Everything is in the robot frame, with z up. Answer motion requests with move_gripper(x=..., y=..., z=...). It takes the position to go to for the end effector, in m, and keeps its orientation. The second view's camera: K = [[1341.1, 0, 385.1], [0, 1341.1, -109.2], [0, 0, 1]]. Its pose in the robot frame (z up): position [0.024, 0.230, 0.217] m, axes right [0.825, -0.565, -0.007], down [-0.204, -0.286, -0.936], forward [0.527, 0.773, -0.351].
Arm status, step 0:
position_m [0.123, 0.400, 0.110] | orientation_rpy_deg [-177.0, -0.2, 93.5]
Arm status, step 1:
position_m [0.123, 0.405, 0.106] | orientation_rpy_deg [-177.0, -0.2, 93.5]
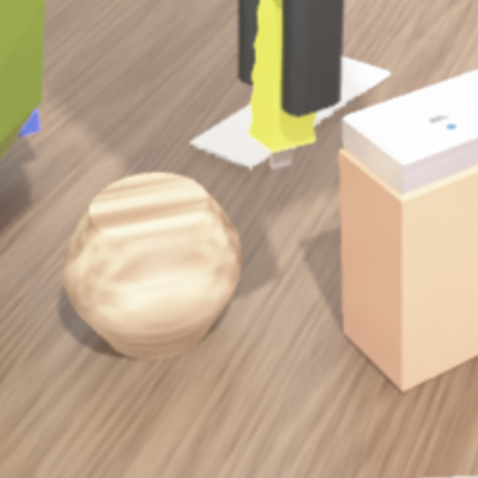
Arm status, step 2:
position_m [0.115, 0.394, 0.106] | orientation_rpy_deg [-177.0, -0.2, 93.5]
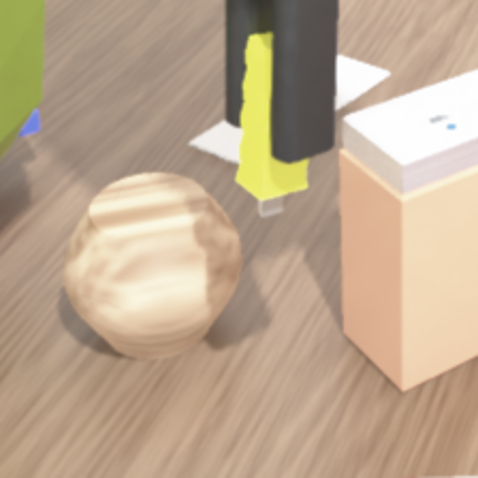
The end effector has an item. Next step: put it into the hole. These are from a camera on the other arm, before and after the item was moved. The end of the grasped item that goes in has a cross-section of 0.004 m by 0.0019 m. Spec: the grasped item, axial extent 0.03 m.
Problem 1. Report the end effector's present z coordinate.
0.106
